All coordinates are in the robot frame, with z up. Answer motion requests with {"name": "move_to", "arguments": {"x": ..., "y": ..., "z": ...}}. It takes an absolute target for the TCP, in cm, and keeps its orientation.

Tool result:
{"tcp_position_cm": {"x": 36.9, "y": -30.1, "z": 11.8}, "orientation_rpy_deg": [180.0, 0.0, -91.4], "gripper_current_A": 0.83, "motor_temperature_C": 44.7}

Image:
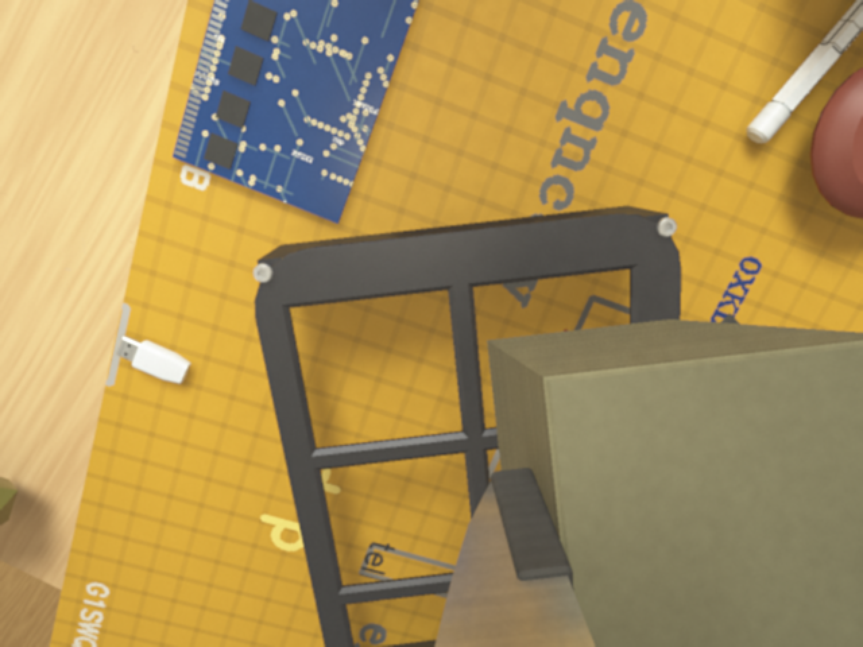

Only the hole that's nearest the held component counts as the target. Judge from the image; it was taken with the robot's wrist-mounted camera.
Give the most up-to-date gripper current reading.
0.83 A

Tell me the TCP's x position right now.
36.9 cm

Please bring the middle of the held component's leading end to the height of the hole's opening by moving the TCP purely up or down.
{"name": "move_to", "arguments": {"x": 36.9, "y": -30.1, "z": 8.3}}

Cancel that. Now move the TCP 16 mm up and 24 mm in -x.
{"name": "move_to", "arguments": {"x": 34.5, "y": -30.1, "z": 13.4}}
